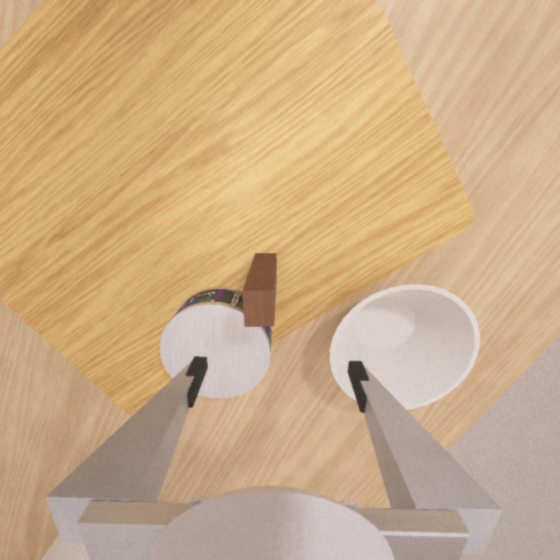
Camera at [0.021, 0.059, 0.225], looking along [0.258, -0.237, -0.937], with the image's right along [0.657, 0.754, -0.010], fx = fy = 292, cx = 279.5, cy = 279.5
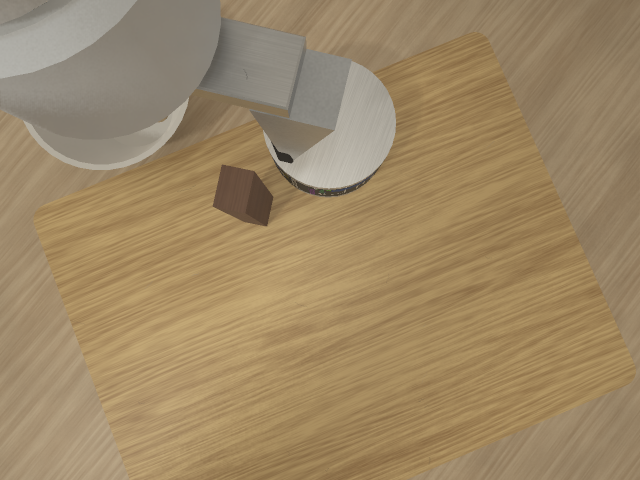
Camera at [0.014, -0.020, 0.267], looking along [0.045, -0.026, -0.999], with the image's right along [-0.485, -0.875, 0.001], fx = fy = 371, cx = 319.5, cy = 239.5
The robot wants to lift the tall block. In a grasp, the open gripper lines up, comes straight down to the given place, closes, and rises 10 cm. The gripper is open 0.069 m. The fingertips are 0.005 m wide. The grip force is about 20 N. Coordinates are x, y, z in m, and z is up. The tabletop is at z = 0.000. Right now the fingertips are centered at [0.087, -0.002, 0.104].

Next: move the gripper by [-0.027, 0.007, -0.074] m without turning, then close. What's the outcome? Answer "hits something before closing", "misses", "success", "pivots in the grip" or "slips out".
success

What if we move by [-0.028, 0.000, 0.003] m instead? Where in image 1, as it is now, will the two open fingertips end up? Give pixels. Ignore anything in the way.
[162, 326] and [312, 330]

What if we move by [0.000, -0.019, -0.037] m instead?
[201, 342] and [311, 345]
